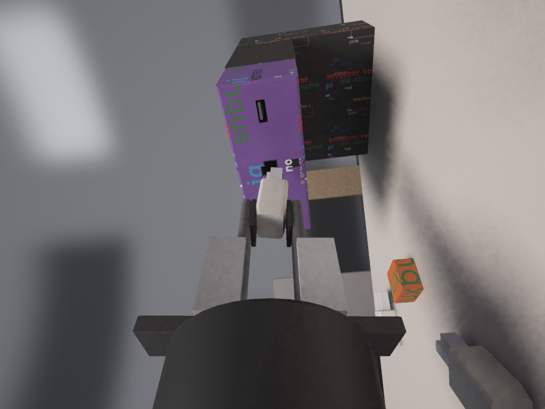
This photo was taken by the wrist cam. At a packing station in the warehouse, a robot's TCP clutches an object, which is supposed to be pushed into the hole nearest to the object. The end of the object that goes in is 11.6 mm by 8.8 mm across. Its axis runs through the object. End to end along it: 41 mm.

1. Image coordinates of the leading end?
[276, 175]
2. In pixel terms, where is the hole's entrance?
[271, 169]
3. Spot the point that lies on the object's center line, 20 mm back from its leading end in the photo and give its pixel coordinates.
[273, 197]
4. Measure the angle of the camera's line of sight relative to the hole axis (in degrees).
31
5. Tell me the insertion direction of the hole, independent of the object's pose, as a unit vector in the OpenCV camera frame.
[0.01, -0.61, 0.79]
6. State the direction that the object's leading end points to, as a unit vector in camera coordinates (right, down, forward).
[0.08, -0.66, 0.75]
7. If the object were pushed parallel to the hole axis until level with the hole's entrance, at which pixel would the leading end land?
[276, 167]
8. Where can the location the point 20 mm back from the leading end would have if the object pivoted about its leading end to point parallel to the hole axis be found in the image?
[276, 195]
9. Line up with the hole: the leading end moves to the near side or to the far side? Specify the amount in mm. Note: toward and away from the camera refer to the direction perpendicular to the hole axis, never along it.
2 mm to the far side
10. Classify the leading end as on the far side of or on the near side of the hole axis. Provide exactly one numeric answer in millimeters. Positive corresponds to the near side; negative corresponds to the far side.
2
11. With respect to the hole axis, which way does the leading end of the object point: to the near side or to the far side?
Near side
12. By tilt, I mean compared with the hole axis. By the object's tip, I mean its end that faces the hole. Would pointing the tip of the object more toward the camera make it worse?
Yes
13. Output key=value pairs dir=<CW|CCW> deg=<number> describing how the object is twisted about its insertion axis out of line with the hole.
dir=CW deg=9
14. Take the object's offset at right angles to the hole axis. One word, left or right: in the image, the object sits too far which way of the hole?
right
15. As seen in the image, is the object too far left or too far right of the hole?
Too far right
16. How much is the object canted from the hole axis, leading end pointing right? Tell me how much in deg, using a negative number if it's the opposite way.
4
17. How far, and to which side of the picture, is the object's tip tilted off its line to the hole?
4° to the right
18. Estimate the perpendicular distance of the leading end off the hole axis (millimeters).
4
